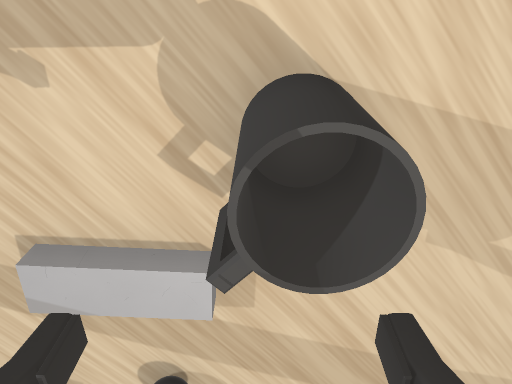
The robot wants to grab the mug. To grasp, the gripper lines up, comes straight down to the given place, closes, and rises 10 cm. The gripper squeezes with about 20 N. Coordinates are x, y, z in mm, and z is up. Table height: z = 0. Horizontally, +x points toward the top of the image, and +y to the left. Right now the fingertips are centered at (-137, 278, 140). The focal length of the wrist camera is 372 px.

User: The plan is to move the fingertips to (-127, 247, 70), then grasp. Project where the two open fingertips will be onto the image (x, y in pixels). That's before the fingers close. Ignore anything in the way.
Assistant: (212, 193) and (405, 192)

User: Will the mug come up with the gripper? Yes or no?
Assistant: Yes
